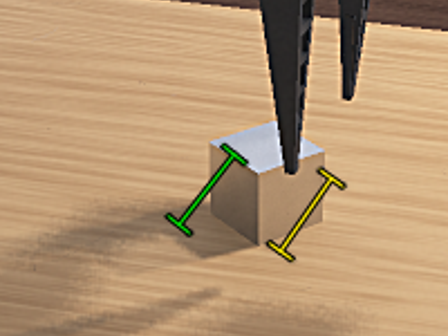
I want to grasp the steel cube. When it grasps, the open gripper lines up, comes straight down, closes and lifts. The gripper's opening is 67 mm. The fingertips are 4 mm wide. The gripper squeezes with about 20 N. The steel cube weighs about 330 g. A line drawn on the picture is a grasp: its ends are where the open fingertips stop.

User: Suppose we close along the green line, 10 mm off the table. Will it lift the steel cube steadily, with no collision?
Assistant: No
